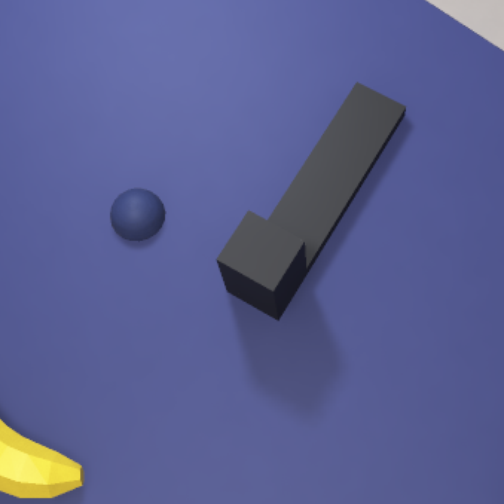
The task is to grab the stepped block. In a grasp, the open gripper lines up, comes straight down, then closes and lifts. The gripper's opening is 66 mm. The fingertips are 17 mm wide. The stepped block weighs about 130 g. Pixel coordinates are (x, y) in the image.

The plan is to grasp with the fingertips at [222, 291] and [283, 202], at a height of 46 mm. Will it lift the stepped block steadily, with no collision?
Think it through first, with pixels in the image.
Way in: clear.
The fingers overlap it by 17 mm from their tips.
Width at the pads: 34 mm
Once gripped, the pads press on it head-on.
Weight: about 130 g
Center of mass: [295, 225], 37 mm horizontally from the middle of where it's gripped
The pads can hold that.
Answer: Yes.
